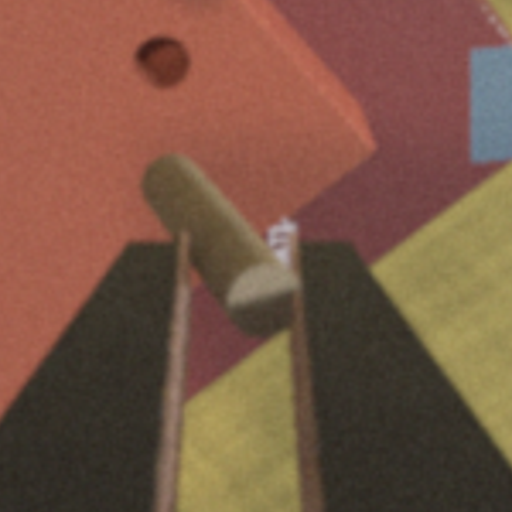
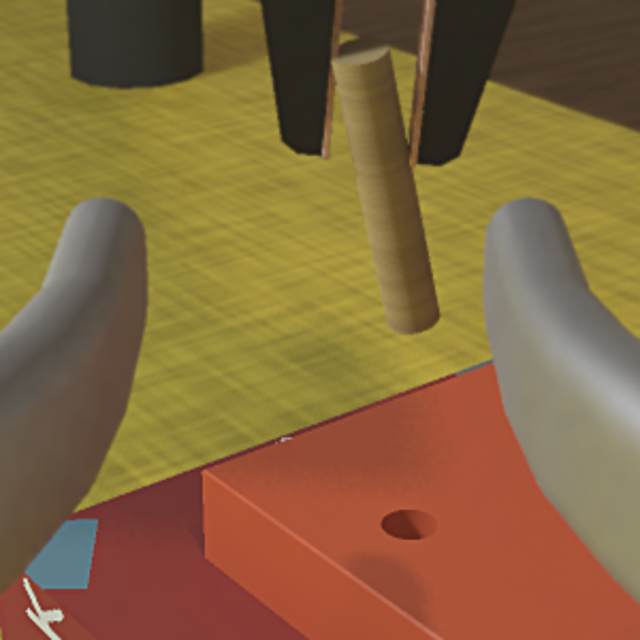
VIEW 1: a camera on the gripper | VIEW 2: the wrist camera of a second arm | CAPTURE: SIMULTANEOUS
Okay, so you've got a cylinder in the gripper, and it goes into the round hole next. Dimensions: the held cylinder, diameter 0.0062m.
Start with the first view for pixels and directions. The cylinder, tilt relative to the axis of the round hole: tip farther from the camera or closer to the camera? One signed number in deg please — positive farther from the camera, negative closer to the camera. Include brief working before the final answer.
Tip at [170, 183]
30 mm back along its center line: [250, 283]
If it were straight, that would be at [184, 352]
The difference has a component of 55.9 px closer to the camera
At about 10.46 px/mm, that's 55.9 / 10.46 = 5.3 mm
Its rear end leans asin(5.3 / 30) = 10° that way, so its tip points farther from the camera
So: 10

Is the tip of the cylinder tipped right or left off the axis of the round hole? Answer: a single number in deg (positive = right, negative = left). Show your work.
Tip at [170, 183]
30 mm back along its center line: [250, 283]
If it were straight, that would be at [184, 352]
The difference has a component of 71.3 px right
At about 12.17 px/mm, that's 71.3 / 12.17 = 5.9 mm
Its rear end leans asin(5.9 / 30) = 11° that way, so its tip points left
So: -11

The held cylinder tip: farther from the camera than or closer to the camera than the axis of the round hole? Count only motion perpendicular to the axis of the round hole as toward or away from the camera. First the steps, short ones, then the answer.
The first view: tip at [170, 183], round hole at [161, 62]
The second view: tip at [413, 318], round hole at [409, 524]
Let g be the gap along the axis, d the offset away from the first view's camera, and s the offset to the right in the first view
s ≈ -0.1 mm
In the first view it looks 12.3 mm out along the axis: 0.39 g + 0.92 d = 12.3
In the second view it looks 23.3 mm out along the axis: 0.85 g + 0.53 d - 0.05 s = 23.3
Solving: g = 25.9 mm, d = 2.4 mm
So: farther
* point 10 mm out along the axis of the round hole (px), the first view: [164, 97]
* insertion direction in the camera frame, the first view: [-0.08, -0.35, 0.93]
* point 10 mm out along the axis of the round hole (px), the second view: [411, 451]
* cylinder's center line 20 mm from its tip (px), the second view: [383, 169]
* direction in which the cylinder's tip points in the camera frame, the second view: [0.19, 0.81, 0.56]
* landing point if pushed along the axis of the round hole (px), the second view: [409, 514]
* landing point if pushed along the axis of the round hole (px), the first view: [162, 81]

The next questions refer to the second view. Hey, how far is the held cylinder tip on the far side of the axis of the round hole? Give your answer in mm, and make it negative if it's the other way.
2.4

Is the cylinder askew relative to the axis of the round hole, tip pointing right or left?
right

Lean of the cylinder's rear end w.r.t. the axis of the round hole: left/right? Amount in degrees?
10° left
